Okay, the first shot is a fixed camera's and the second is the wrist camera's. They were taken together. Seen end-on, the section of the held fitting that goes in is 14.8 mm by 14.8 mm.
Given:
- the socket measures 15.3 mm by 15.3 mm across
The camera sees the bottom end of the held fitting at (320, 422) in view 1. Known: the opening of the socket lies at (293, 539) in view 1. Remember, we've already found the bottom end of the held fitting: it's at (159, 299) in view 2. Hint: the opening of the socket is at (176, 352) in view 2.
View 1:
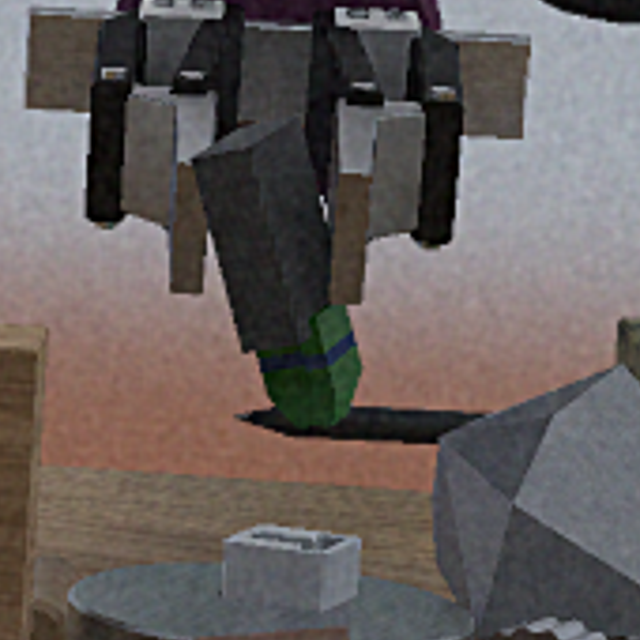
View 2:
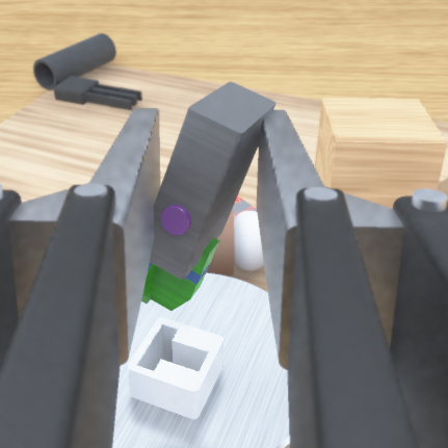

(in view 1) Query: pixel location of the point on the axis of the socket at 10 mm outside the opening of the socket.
(296, 484)
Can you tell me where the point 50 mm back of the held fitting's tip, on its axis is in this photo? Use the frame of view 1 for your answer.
(250, 154)
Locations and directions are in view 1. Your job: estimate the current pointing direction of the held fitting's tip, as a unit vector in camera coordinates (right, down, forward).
[0.27, 0.95, 0.16]
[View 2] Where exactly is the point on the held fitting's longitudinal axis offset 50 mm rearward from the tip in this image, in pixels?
(230, 119)
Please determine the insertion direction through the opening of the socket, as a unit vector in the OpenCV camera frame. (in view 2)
[0.00, 0.87, 0.49]
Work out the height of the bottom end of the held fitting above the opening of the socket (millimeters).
21.0 mm
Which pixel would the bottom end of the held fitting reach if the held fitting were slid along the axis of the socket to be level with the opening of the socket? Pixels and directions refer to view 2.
(161, 360)
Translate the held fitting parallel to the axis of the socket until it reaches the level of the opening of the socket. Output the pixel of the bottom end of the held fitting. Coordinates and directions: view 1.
(313, 537)
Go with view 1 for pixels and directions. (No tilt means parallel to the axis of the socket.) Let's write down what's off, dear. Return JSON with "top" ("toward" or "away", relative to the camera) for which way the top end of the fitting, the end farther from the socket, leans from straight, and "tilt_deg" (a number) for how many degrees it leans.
{"top": "toward", "tilt_deg": 5}
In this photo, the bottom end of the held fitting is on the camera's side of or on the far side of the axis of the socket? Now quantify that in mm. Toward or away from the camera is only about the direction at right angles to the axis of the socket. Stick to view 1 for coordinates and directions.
Far side, 3.1 mm
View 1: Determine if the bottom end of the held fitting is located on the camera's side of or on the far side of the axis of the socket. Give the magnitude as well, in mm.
Far side, 3.1 mm
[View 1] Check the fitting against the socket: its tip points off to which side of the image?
Right
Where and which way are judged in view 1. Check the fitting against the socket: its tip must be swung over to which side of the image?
Left
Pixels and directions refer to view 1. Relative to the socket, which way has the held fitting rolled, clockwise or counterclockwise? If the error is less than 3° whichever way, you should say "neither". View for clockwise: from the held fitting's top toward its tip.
neither
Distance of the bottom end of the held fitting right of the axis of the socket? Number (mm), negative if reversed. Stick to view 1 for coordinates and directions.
+3.5
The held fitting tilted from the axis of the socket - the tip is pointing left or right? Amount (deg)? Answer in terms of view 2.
Left, 19°
